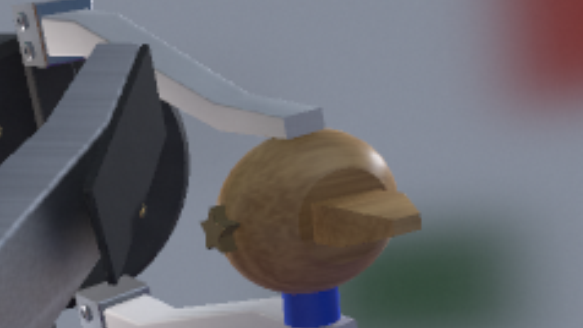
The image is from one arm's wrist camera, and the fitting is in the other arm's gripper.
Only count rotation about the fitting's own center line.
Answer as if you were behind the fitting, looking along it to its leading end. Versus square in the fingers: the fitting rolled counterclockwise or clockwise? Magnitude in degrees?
counterclockwise, 6°
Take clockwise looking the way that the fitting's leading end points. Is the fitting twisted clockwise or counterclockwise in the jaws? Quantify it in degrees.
counterclockwise, 6°
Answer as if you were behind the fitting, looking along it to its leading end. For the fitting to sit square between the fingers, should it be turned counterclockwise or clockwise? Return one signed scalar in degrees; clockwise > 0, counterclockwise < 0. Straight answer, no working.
6
